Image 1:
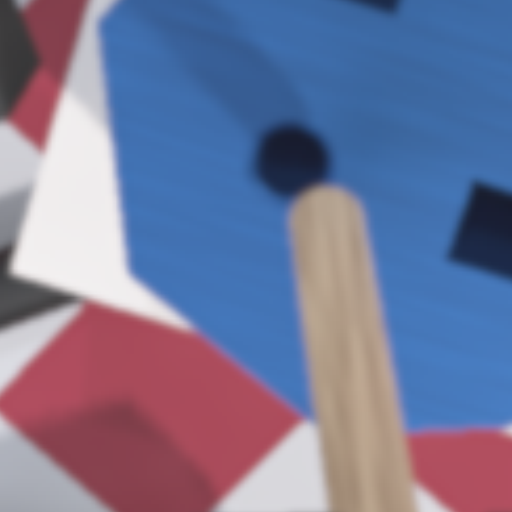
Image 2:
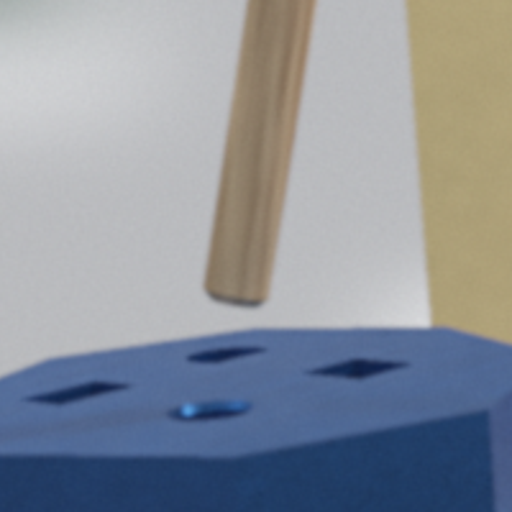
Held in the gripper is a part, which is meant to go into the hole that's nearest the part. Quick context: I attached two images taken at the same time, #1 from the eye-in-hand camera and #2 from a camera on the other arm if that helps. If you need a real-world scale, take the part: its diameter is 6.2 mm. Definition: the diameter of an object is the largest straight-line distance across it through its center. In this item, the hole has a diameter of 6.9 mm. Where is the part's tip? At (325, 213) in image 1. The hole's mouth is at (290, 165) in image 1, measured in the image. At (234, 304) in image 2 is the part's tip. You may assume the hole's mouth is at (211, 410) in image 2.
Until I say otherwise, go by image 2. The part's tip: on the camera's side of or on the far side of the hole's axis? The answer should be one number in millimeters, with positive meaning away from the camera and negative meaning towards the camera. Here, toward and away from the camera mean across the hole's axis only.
2.7
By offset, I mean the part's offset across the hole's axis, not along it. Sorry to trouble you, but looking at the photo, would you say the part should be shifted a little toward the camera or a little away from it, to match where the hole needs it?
toward
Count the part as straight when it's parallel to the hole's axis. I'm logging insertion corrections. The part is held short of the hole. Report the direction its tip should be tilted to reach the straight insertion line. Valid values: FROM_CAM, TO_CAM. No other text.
FROM_CAM
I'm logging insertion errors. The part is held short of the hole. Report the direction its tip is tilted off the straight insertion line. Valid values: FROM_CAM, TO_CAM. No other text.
TO_CAM
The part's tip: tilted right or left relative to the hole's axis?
Left
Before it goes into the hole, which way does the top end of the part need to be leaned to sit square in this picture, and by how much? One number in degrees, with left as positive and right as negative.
15°
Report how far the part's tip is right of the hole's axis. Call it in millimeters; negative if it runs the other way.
3.2
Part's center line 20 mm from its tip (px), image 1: (346, 343)
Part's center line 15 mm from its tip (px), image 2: (259, 142)
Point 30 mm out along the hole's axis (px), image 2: (171, 76)
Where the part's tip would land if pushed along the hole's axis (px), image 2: (245, 401)
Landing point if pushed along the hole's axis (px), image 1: (334, 180)
